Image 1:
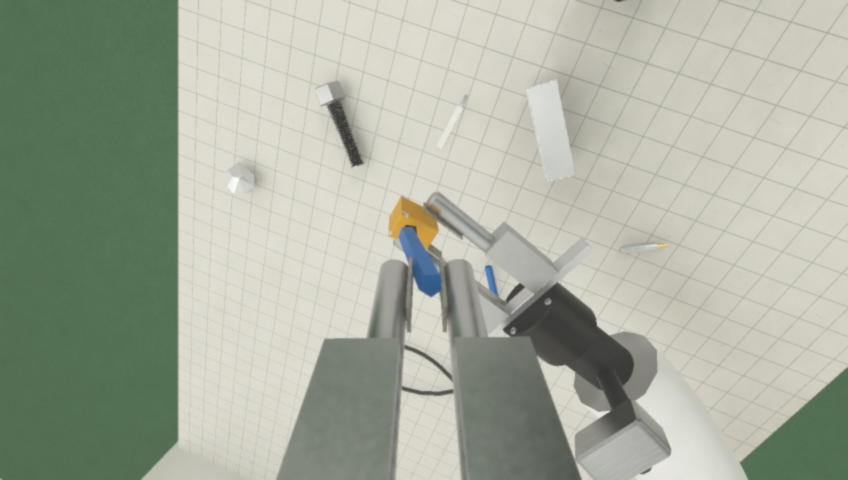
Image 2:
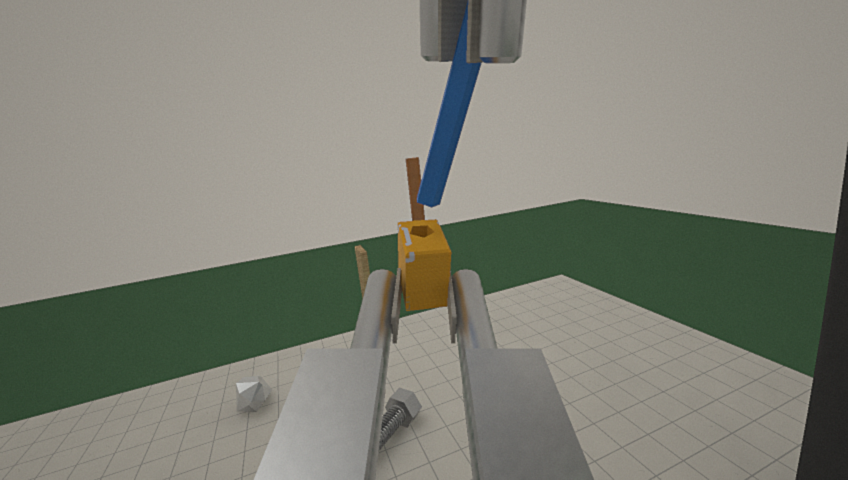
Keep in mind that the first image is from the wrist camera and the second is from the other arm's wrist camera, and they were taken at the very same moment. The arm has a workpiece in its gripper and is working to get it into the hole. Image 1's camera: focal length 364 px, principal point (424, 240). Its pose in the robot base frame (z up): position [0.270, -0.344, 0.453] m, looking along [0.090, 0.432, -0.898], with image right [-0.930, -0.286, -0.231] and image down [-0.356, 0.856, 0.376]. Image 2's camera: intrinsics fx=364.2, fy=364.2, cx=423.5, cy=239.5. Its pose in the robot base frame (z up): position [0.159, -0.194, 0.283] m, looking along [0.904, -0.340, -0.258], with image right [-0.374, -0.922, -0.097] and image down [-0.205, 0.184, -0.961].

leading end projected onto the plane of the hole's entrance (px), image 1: (406, 225)
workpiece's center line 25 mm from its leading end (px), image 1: (412, 246)
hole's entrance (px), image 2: (421, 230)
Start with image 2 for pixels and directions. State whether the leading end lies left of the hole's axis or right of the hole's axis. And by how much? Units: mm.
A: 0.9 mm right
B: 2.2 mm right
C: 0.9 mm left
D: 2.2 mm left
B
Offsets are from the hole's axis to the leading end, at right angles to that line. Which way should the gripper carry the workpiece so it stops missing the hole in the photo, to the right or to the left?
It should carry it to the left.
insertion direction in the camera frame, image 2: [-0.02, 0.85, 0.52]
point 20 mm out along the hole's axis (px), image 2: (422, 187)
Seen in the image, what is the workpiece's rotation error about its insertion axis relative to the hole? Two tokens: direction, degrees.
anticlockwise 7.9
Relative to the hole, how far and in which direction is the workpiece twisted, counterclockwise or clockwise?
It's twisted 7.9° counterclockwise.
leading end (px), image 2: (427, 201)
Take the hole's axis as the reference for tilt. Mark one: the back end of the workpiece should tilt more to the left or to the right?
left
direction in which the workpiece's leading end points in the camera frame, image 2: [-0.24, 0.85, 0.47]
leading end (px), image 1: (406, 234)
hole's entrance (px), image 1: (409, 231)
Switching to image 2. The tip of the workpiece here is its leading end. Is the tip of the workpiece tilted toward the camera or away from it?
toward
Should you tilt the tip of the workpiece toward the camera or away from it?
away
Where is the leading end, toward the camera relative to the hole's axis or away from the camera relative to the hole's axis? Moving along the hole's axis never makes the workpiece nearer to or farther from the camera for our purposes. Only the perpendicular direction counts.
away
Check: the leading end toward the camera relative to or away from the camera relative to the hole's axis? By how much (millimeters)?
4.2 mm away
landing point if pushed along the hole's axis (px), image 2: (426, 226)
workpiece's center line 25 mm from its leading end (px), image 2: (443, 144)
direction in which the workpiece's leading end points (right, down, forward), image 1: [-0.17, -0.28, 0.95]
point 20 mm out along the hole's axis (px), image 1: (410, 247)
